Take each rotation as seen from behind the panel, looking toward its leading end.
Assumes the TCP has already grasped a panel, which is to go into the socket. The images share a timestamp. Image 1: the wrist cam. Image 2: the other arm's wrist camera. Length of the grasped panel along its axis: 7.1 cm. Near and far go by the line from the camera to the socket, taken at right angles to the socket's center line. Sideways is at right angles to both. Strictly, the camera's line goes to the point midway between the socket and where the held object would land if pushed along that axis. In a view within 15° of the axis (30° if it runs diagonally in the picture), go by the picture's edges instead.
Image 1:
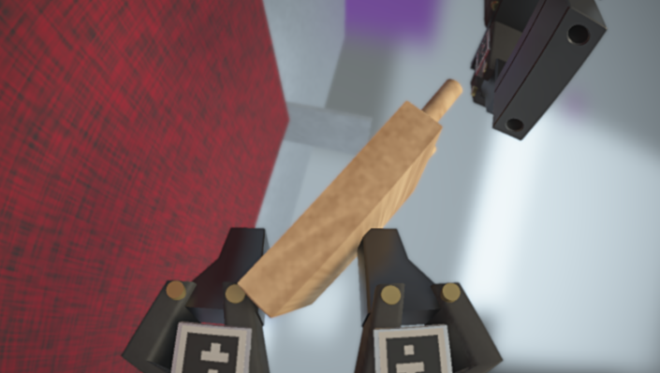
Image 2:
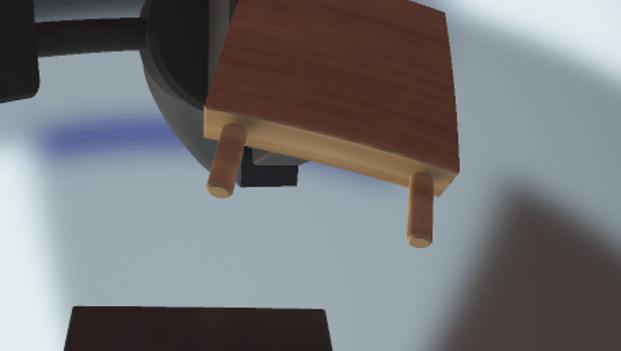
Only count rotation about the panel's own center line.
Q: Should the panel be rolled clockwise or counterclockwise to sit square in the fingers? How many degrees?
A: 11.9° clockwise
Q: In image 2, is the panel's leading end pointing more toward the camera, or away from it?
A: toward
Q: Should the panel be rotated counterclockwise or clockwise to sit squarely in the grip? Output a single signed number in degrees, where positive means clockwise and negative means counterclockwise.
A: 11.9
